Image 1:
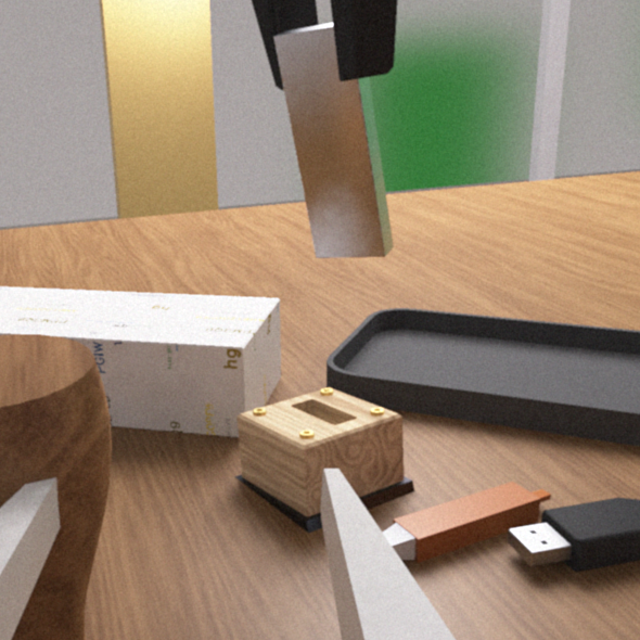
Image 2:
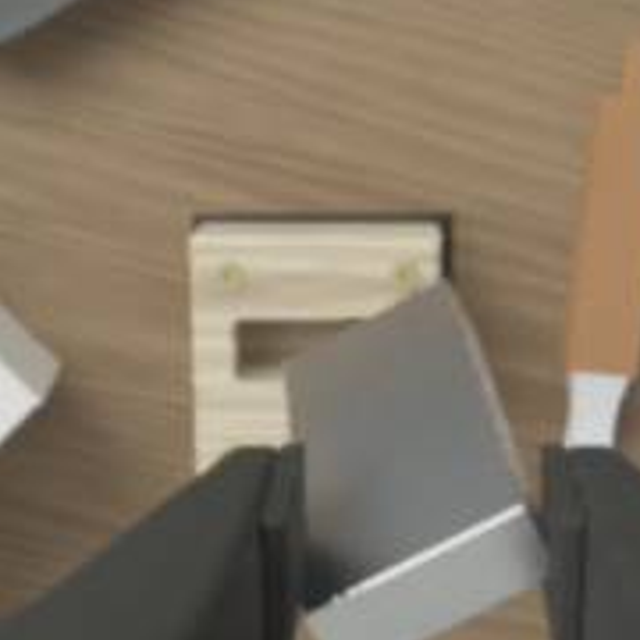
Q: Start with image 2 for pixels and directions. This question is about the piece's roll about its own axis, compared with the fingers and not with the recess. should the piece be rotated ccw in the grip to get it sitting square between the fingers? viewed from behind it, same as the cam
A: no
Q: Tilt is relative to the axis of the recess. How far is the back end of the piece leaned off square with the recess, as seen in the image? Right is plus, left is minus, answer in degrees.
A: 4.1°
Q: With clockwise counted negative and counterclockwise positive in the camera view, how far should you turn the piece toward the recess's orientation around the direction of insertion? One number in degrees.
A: -27.8°
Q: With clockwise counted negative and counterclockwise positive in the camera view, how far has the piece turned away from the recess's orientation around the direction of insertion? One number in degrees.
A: +27.8°
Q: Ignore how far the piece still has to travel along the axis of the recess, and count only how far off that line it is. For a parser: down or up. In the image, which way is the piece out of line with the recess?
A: up
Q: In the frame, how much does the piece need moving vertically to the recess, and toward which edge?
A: 8.1 mm, toward the bottom edge
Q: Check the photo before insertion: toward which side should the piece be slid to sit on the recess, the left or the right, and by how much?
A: The left, 9.4 mm
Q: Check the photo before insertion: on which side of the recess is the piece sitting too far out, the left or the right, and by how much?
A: The right, 9.4 mm
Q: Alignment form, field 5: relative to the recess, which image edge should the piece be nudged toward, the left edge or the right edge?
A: Left edge
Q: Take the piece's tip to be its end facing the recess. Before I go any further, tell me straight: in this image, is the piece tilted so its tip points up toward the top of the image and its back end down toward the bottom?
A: Yes
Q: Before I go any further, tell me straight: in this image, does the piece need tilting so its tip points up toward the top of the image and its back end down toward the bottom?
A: No
